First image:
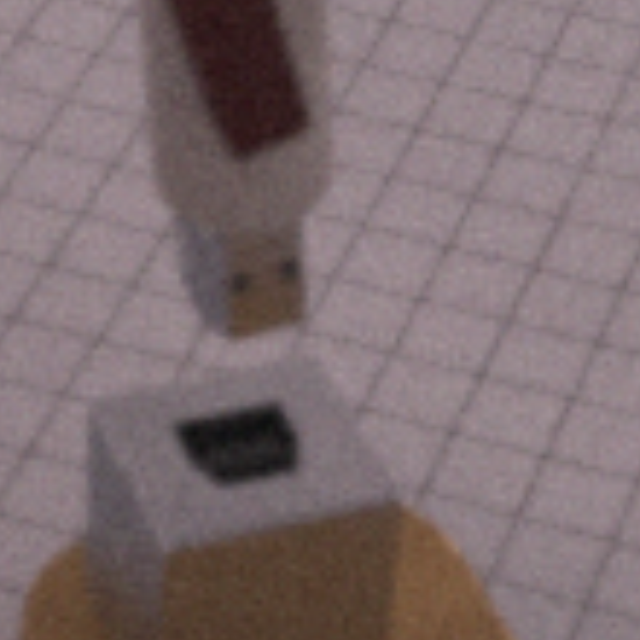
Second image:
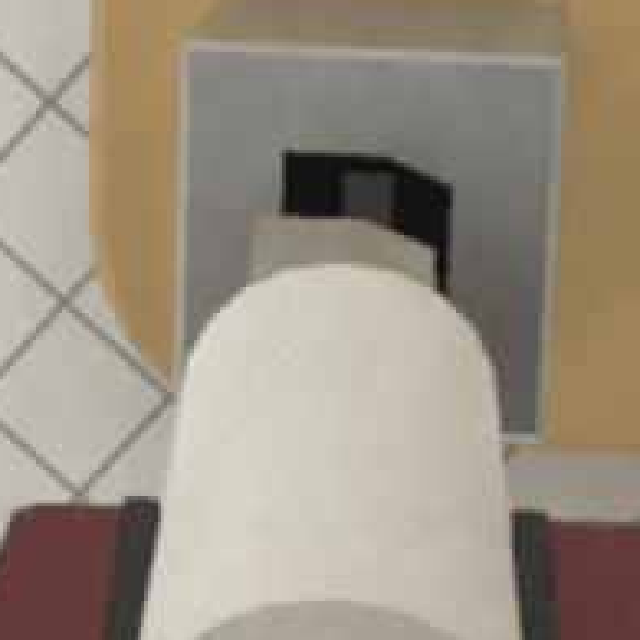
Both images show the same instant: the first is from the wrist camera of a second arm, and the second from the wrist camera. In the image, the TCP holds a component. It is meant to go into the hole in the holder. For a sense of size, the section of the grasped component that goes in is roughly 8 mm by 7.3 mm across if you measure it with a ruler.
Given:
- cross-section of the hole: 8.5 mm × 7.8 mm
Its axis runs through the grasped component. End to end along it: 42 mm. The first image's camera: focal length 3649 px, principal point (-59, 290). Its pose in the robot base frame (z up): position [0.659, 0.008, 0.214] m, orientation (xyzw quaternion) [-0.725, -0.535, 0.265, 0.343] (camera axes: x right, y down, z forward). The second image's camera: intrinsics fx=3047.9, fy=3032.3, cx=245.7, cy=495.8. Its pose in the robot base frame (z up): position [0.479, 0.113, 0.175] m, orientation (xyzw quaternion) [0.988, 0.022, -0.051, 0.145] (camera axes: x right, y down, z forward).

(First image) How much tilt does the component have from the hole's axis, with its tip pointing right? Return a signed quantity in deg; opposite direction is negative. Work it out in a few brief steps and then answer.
Tip at (250, 301)
10 mm back along its center line: (244, 198)
If it were straight, that would be at (255, 188)
The difference has a component of 10.7 px left
At about 14.49 px/mm, that's 10.7 / 14.49 = 0.7 mm
Its back end leans asin(0.7 / 10) = 4° that way, so its tip points right
So: +4

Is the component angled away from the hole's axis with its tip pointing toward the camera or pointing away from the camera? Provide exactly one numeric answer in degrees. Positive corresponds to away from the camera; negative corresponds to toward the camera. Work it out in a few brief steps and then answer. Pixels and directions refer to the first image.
If it were straight, the component would be seen about 51° from end-on
It's seen about 45° from end-on
Its back end leans 51 - 45 = 6° toward the camera, so its tip points away from the camera
So: +6
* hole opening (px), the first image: (242, 445)
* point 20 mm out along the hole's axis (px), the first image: (251, 230)
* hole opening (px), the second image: (364, 245)
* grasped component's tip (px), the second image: (342, 308)
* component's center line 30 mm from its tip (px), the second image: (331, 611)
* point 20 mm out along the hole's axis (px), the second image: (329, 348)
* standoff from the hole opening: 13.6 mm
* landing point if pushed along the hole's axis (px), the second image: (365, 242)
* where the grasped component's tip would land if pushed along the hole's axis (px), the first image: (244, 445)

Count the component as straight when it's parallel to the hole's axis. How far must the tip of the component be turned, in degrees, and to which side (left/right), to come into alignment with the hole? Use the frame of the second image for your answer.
4 degrees, right

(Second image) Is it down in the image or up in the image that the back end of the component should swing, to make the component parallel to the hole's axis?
up

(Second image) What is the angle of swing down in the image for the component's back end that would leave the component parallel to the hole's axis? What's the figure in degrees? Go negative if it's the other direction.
-6
